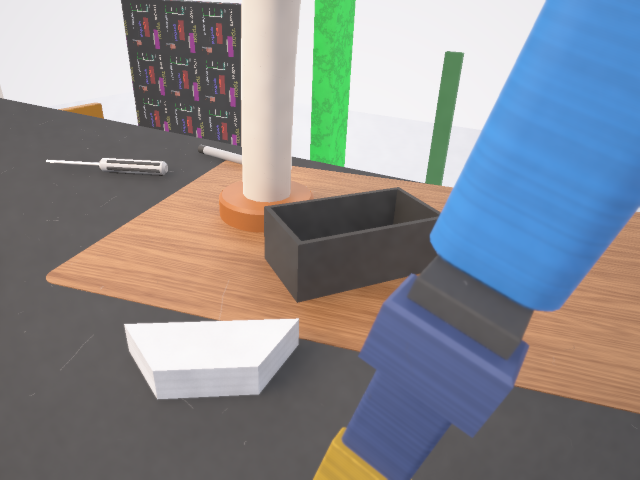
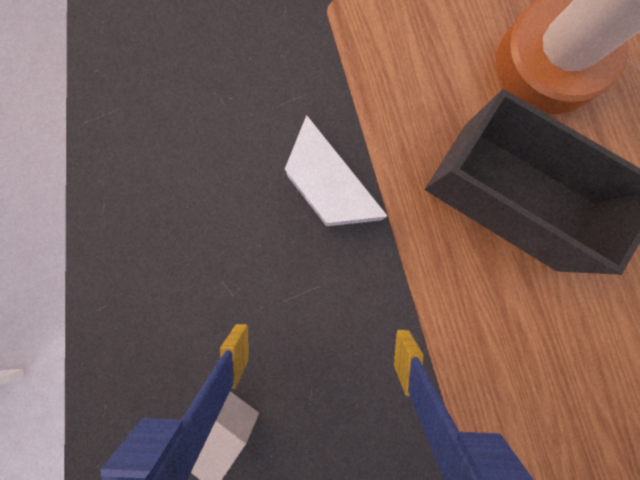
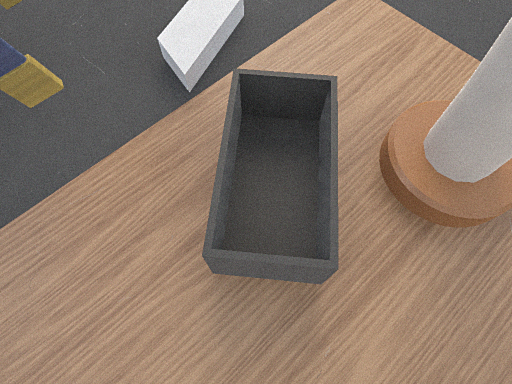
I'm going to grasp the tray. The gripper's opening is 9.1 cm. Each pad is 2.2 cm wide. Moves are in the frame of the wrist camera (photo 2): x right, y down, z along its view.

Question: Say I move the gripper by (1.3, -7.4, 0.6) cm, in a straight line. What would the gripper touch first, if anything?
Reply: Nothing

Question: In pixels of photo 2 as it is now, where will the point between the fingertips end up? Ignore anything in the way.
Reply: (342, 226)

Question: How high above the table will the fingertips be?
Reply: 4.4 cm

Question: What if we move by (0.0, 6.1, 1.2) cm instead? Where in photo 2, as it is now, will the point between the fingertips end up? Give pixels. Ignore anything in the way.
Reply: (321, 429)

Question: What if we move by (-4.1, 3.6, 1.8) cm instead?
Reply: (261, 387)

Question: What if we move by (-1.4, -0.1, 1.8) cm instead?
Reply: (301, 333)

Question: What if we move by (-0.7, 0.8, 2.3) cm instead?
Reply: (311, 343)

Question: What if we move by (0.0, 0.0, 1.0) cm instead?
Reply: (321, 339)
